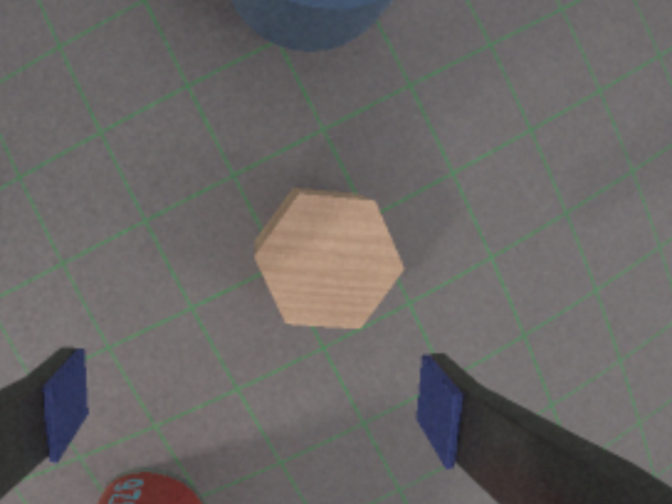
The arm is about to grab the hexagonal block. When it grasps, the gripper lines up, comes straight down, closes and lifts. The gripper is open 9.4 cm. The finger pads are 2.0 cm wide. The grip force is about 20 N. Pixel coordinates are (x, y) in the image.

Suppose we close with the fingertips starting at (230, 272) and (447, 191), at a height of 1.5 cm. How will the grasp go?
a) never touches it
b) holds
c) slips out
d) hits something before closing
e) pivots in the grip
b
